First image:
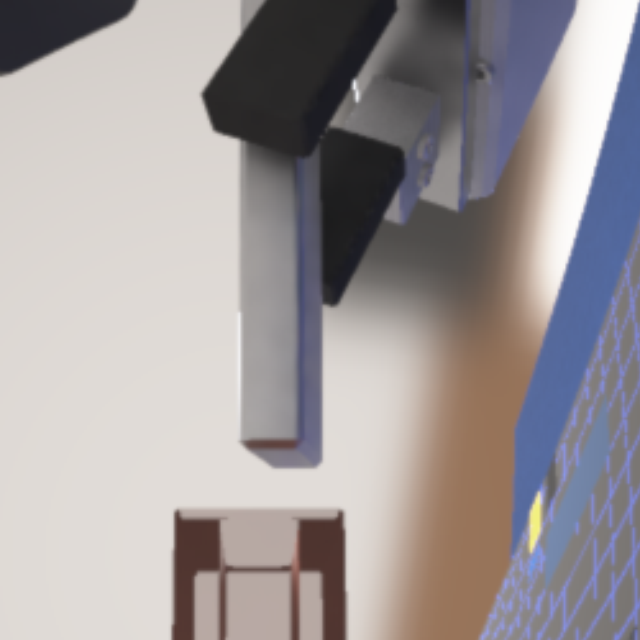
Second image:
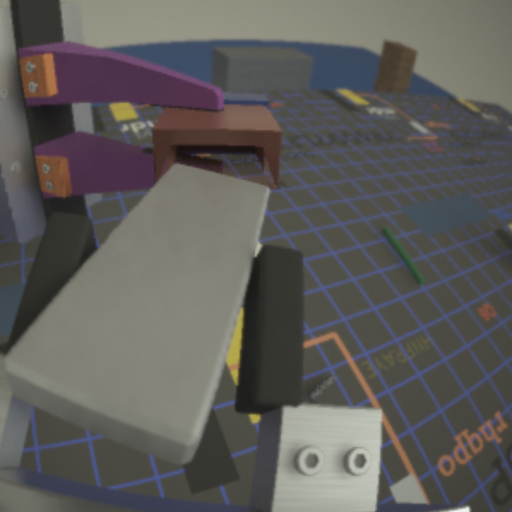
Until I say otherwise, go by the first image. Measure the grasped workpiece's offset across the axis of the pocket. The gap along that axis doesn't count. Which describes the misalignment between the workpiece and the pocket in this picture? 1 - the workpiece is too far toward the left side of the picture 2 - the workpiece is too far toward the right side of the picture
2

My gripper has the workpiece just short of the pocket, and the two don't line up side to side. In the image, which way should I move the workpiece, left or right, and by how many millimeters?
Left, 3.1 mm

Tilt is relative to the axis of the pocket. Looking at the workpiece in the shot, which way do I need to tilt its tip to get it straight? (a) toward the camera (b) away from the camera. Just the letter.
a

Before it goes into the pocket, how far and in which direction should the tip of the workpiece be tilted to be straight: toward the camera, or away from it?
12° toward the camera
